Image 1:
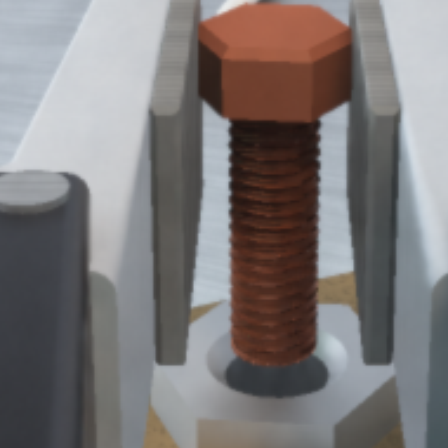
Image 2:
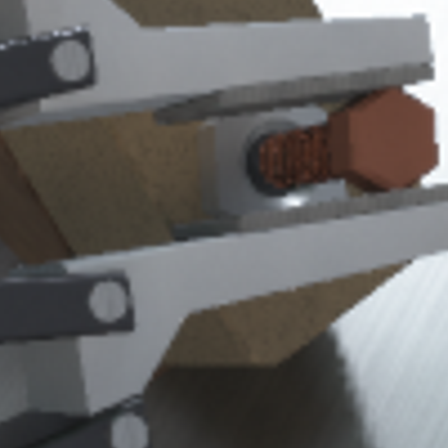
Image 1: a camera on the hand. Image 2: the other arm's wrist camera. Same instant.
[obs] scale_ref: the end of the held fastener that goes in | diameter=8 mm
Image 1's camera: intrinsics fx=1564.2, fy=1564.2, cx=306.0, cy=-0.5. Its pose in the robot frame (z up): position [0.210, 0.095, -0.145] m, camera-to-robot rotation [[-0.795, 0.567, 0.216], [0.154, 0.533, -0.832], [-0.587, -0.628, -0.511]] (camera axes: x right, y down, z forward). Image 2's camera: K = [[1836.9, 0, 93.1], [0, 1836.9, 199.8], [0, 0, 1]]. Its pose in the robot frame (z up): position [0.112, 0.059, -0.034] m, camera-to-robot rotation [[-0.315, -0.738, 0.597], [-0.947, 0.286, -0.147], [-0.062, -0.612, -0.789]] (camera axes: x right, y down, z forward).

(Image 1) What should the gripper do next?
It's lined up and straight, so guide it straight in.

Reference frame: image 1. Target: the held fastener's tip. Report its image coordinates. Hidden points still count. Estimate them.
(273, 344)

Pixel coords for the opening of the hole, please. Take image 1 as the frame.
(276, 358)

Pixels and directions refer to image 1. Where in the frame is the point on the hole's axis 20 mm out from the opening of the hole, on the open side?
(277, 154)

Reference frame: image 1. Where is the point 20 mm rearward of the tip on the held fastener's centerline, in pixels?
(274, 138)

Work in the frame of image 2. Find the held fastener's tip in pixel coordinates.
(283, 161)

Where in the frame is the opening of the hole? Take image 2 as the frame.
(281, 163)

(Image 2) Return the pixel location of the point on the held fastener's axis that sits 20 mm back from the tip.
(356, 146)

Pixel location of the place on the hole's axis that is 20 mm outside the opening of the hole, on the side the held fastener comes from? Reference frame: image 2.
(352, 149)

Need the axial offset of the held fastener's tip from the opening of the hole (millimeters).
1.6

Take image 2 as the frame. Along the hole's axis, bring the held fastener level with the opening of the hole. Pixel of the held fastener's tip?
(277, 162)

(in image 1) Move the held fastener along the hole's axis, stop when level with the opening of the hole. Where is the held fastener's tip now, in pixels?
(273, 360)
